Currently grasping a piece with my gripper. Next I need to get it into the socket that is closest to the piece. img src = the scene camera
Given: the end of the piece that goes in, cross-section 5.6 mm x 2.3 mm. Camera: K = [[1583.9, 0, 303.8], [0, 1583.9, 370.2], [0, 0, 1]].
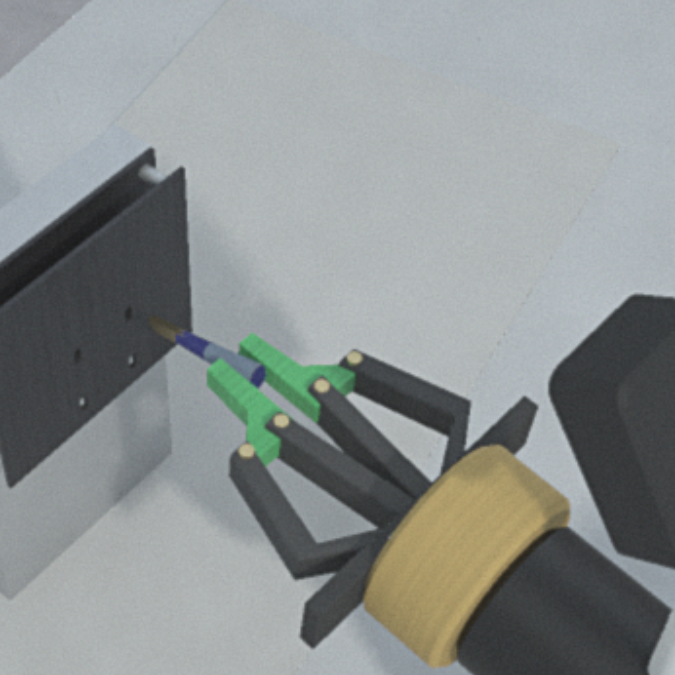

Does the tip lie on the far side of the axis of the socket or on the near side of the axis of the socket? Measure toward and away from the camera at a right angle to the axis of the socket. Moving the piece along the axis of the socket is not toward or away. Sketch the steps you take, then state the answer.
Tip at [149, 320], socket at [128, 314]
Gap along the axis ≈ 10.8 mm
Pushed straight in, it lands at [125, 304]
Its miss has a component of 8.0 px to the near side
Scale that way ≈ 1.49 px/mm
Offset = 8.0 / 1.49 = 5.4 mm
So: Near side

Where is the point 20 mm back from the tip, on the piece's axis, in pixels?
[196, 345]

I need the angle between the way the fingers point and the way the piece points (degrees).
13 degrees

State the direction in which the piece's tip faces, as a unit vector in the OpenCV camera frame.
[-0.79, -0.41, 0.46]

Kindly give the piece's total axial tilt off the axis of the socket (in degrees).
7 degrees
